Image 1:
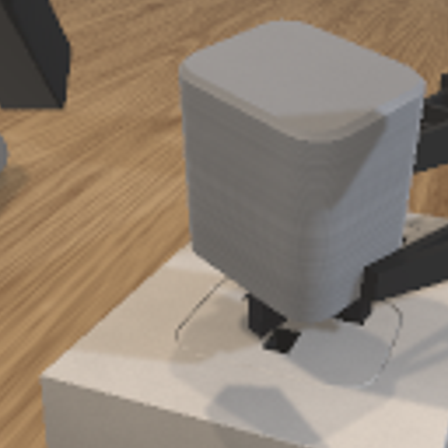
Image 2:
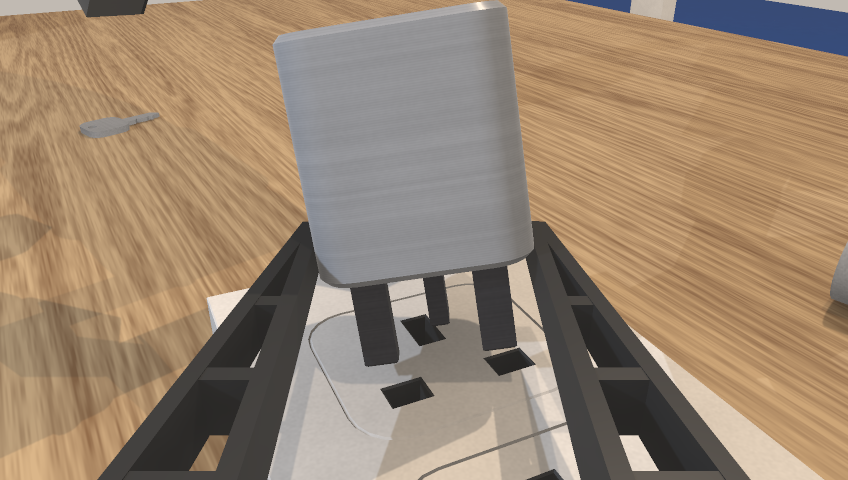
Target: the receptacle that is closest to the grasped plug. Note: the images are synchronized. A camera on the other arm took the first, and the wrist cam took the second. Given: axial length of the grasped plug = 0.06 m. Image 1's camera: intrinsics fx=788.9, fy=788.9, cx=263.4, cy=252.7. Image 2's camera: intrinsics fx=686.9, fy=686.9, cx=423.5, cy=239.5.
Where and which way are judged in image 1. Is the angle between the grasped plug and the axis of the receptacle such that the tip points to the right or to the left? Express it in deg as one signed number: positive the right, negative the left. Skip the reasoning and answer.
+1
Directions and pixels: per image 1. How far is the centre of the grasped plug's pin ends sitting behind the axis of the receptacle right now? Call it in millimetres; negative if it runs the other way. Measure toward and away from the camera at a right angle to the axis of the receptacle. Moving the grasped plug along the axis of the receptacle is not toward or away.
+0.1
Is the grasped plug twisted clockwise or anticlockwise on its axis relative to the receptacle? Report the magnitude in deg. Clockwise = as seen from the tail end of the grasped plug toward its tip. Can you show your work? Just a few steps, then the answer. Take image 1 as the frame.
Across its tip, its midline runs from (248, 280) to (337, 342)
Matched to the receptacle, that would run from (234, 295) to (350, 325)
So it's rolled about 25° clockwise
Answer: 25° clockwise
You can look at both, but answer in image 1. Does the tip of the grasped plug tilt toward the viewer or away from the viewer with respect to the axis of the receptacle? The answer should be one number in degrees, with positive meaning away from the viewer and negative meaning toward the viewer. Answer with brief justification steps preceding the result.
If it were straight, the grasped plug would be seen about 60° from end-on
It's seen about 46° from end-on
Its tail end leans 60 - 46 = 14° toward the viewer, so its tip points away from the viewer
Answer: +14
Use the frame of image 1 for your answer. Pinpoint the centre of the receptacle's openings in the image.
(292, 324)
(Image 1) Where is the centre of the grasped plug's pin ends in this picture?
(291, 310)
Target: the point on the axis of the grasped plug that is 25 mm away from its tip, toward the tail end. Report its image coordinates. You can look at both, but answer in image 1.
(294, 224)
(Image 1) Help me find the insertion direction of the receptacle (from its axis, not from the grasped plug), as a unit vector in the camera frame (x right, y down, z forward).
[-0.05, 0.90, 0.43]
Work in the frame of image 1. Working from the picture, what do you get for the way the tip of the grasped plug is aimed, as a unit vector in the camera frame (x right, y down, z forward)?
[-0.01, 0.76, 0.65]
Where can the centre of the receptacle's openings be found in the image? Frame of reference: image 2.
(438, 349)
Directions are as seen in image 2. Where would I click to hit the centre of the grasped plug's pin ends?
(440, 333)
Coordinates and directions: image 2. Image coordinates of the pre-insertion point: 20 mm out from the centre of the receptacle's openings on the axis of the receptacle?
(439, 263)
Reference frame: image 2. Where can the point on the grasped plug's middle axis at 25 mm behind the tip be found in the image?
(421, 212)
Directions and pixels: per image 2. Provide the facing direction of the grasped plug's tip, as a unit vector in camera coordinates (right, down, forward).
[0.15, 0.95, 0.27]
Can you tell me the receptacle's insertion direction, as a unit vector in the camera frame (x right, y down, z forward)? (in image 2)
[0.00, 0.89, 0.46]
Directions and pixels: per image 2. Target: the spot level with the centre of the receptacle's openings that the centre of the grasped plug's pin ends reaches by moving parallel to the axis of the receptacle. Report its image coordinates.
(440, 348)
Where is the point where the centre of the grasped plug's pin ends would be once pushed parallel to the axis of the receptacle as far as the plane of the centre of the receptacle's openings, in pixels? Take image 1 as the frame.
(290, 324)
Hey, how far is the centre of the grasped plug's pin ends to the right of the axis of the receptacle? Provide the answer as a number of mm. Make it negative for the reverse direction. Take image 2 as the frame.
+0.4
